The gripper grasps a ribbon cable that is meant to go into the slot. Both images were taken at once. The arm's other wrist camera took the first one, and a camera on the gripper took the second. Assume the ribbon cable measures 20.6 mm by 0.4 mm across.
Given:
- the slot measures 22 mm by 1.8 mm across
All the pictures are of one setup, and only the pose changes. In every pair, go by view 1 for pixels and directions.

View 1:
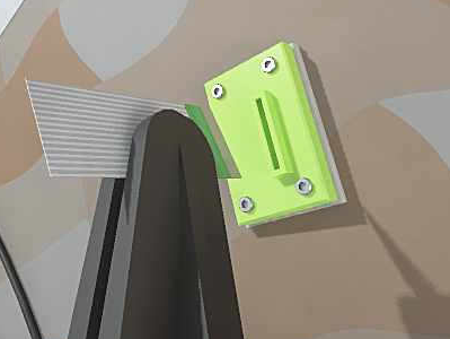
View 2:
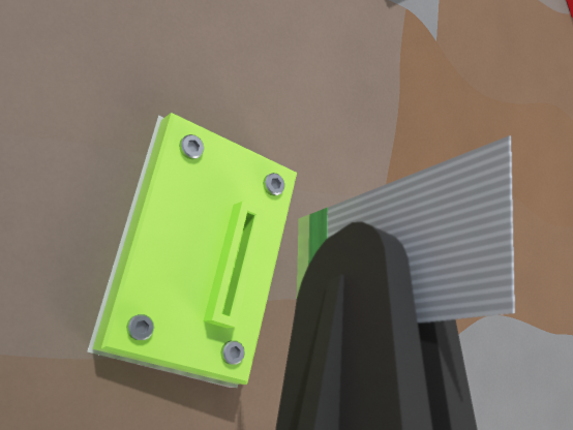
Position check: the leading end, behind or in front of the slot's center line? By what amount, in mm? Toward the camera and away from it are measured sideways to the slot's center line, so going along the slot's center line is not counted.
2.8 mm in front
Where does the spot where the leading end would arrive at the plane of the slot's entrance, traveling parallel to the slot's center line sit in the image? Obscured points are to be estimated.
x=272, y=148
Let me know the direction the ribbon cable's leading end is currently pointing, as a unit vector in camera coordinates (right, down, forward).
[0.72, 0.05, 0.69]

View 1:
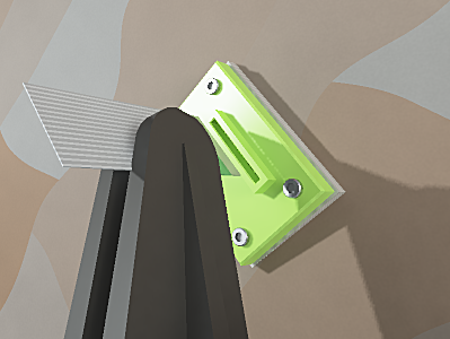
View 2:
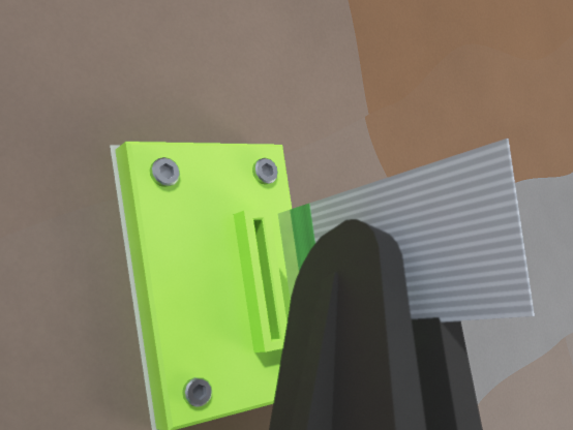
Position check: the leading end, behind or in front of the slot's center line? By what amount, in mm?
0.3 mm behind
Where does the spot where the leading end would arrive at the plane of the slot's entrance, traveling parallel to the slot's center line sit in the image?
x=232, y=147
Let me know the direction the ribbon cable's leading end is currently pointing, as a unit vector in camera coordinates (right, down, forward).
[0.67, 0.07, 0.74]

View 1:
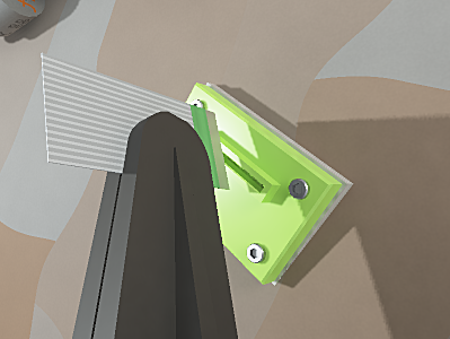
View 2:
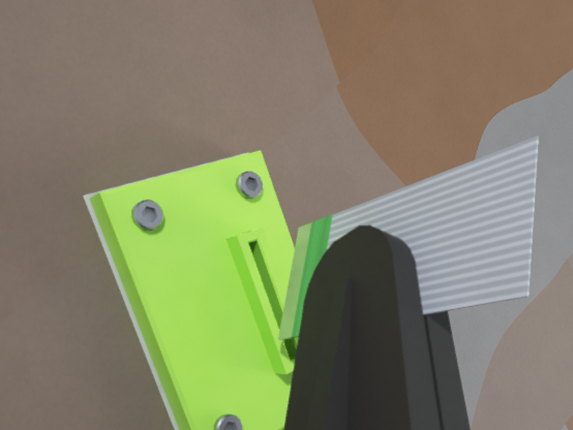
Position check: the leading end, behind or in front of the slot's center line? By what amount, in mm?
1.0 mm behind
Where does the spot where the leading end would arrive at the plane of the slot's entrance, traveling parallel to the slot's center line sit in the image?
x=228, y=151
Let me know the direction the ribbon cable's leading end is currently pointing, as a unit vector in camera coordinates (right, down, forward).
[0.67, 0.15, 0.72]

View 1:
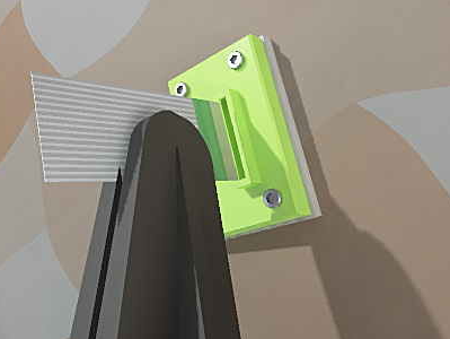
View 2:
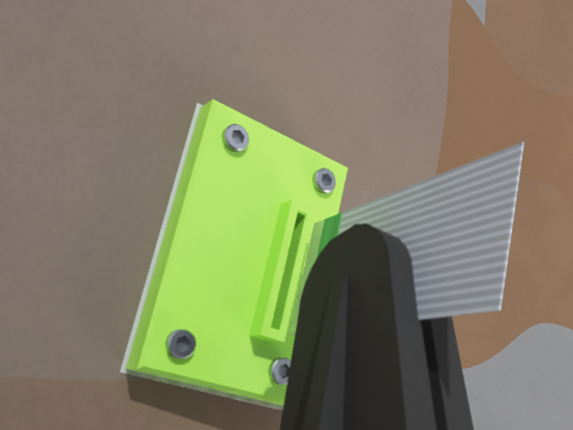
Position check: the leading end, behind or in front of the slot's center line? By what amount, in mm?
1.6 mm in front
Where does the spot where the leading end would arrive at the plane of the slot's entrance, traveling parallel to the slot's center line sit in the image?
x=236, y=141
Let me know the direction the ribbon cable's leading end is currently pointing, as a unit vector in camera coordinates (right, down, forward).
[0.74, 0.04, 0.68]

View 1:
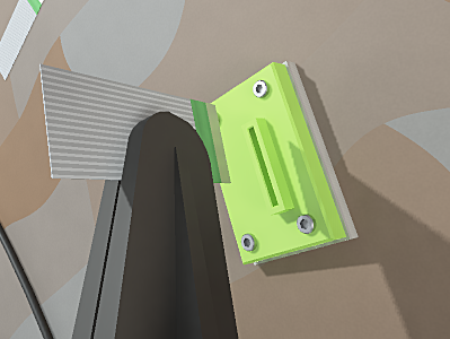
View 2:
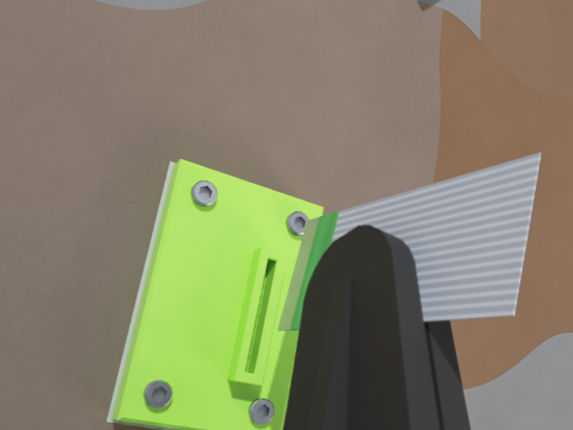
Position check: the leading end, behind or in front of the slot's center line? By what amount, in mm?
2.7 mm behind
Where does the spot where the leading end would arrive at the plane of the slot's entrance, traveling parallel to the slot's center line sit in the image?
x=254, y=144
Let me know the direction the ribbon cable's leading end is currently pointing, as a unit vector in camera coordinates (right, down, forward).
[0.67, 0.07, 0.74]

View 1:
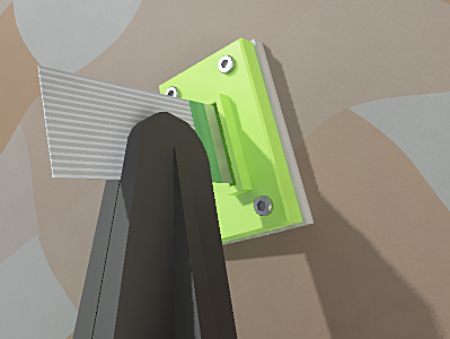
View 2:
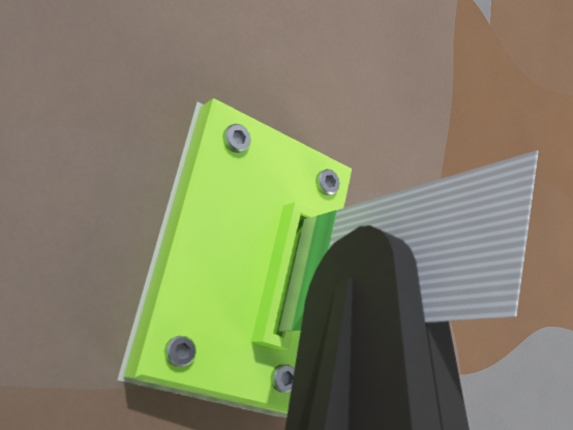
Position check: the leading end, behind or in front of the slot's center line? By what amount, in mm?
0.0 mm
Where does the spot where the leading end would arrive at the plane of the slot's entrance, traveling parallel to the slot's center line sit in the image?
x=222, y=143
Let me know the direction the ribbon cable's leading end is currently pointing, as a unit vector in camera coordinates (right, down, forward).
[0.67, 0.07, 0.74]
